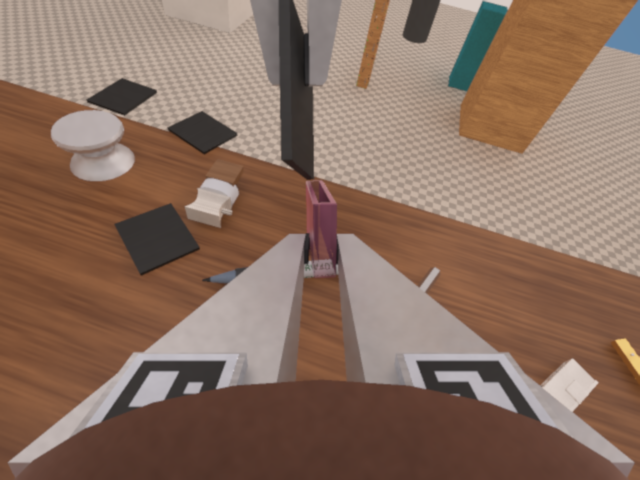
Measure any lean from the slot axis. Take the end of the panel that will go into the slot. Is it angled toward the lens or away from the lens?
Toward the lens

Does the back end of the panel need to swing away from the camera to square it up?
No

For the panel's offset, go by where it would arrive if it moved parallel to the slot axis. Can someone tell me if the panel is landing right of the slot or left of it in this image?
It's landing left of it.

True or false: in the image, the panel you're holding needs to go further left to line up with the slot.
False

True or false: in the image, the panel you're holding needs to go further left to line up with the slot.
False
